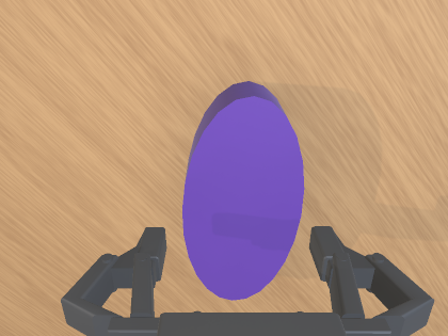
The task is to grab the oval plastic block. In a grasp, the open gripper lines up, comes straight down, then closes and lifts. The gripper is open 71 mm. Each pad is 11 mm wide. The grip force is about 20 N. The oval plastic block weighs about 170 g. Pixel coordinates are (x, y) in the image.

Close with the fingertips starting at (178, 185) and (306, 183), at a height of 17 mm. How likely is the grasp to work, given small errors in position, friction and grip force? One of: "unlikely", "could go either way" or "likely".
likely
